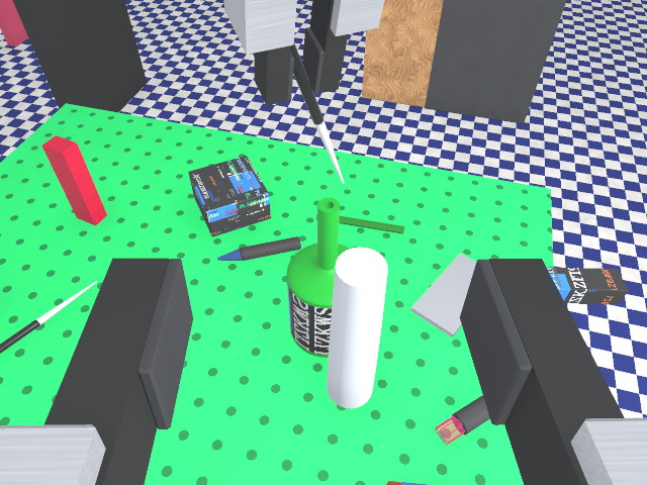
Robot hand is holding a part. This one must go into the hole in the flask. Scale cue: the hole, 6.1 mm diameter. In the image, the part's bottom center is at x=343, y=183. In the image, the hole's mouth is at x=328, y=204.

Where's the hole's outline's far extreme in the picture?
x=328, y=201
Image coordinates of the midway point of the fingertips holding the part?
x=296, y=85
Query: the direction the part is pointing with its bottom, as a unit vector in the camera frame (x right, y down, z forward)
[0.28, 0.54, 0.79]
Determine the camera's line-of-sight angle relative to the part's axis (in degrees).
42.8
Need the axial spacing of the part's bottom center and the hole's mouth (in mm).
0.3
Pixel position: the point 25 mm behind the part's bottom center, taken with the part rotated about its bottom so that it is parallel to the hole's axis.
x=344, y=150
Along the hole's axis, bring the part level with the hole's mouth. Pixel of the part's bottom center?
x=343, y=183
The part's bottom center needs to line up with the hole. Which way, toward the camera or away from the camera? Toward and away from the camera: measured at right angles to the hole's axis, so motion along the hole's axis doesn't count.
toward
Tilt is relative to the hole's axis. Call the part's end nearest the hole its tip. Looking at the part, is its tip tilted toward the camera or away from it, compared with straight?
away
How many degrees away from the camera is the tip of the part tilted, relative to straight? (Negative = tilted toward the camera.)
8.6°
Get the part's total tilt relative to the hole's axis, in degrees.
18.6
